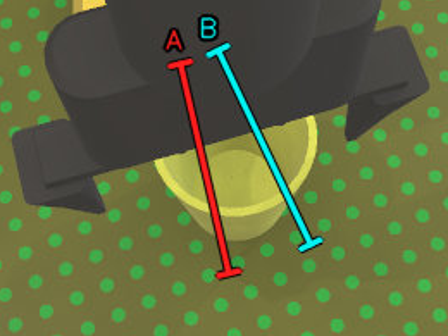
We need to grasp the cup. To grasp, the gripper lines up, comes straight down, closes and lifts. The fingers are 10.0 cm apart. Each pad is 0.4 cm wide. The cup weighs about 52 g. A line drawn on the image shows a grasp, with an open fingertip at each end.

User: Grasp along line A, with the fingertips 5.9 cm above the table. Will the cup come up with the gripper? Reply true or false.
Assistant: true
